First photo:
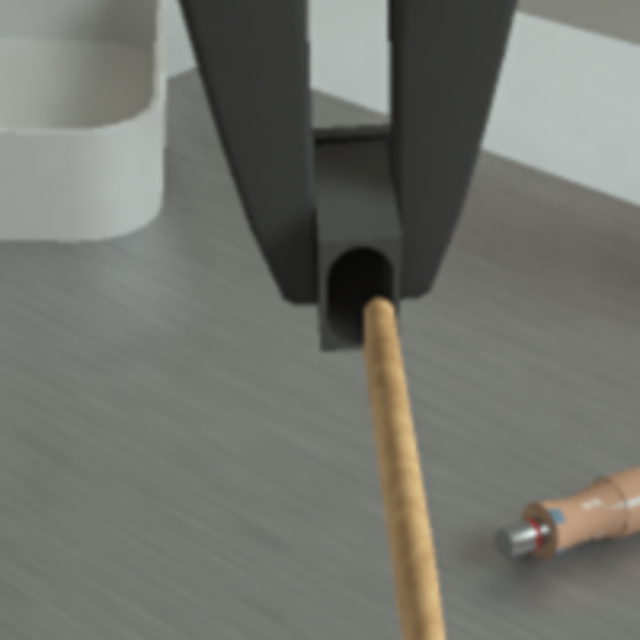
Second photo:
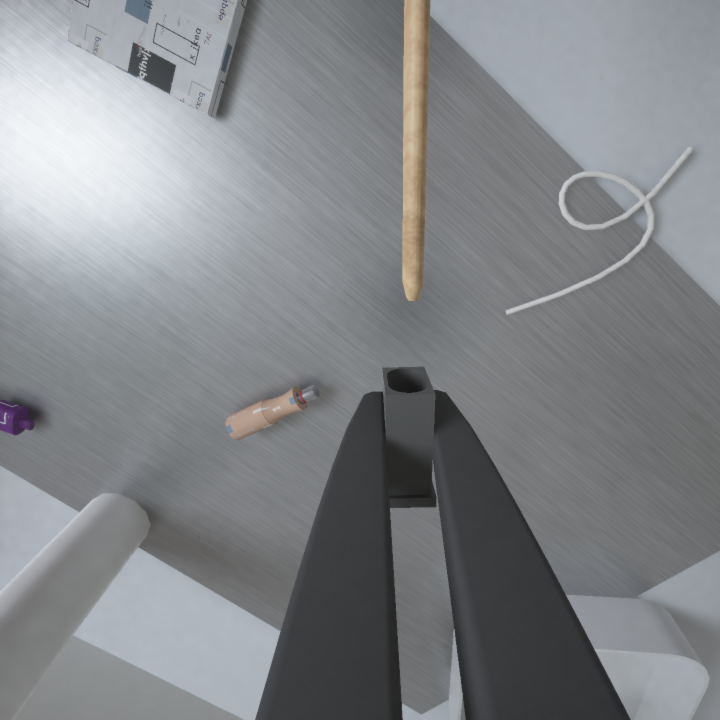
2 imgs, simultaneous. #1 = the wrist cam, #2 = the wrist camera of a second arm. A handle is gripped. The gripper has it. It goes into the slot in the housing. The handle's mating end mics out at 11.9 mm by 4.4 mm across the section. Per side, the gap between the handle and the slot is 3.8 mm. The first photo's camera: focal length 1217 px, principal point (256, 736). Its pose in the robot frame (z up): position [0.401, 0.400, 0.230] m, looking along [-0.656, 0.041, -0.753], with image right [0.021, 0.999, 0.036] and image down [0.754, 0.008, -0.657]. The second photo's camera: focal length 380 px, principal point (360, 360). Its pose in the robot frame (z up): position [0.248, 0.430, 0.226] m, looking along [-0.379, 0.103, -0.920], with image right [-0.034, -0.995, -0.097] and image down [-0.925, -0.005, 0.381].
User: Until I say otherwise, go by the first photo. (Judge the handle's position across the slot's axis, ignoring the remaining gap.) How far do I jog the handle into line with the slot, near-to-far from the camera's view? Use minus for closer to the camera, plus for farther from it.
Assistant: +13.2 mm

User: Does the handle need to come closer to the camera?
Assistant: No.
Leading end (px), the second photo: (412, 298)
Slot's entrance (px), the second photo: (406, 379)
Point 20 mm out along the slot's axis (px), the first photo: (368, 360)
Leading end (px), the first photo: (376, 319)
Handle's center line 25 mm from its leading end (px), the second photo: (413, 193)
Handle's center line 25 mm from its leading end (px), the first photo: (390, 416)
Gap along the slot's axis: 28.8 mm
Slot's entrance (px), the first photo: (360, 296)

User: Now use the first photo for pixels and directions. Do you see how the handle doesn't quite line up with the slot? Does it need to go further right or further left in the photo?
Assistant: It needs to go further left.

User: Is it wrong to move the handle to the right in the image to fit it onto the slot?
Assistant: Yes
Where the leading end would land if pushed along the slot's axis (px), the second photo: (410, 398)
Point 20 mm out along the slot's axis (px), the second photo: (407, 318)
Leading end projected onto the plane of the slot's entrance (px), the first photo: (362, 227)

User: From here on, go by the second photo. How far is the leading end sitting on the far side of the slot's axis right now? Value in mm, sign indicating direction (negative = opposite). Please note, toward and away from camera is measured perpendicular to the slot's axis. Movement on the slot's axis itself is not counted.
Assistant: -13.3

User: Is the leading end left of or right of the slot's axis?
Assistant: Right

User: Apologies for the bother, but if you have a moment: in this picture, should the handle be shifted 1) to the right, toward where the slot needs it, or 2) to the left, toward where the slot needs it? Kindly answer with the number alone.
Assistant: 2
